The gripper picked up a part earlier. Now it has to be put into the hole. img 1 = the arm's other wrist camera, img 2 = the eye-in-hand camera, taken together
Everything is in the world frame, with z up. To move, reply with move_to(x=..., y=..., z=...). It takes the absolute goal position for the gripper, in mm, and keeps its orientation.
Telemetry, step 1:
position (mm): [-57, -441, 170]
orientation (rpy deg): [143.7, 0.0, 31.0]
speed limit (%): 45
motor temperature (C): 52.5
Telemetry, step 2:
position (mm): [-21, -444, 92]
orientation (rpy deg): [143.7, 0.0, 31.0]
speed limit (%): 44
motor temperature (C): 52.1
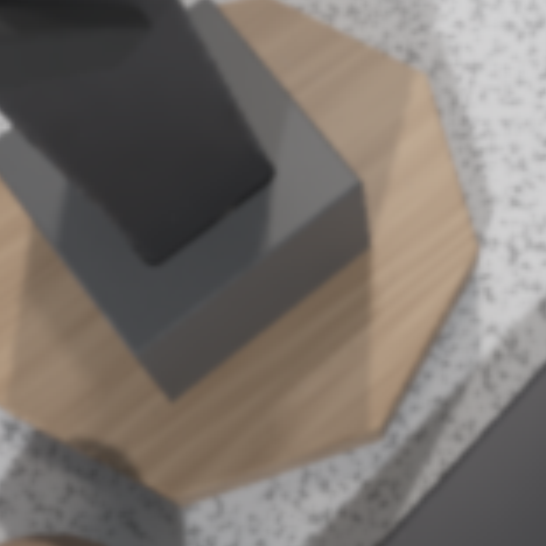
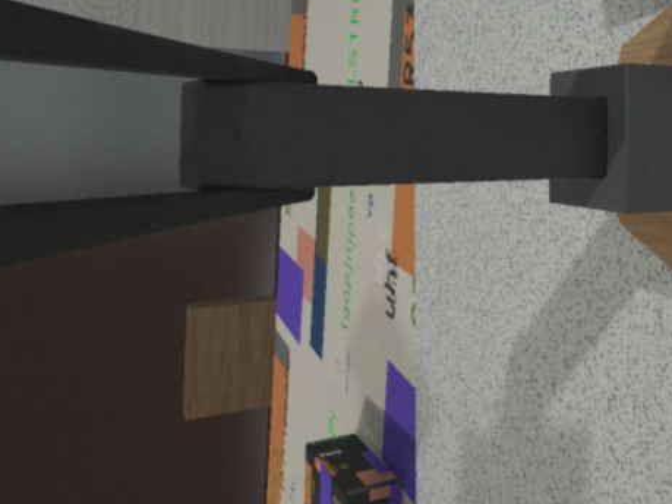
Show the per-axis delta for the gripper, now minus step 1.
[36, -3, -78]
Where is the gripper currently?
[-21, -444, 92]
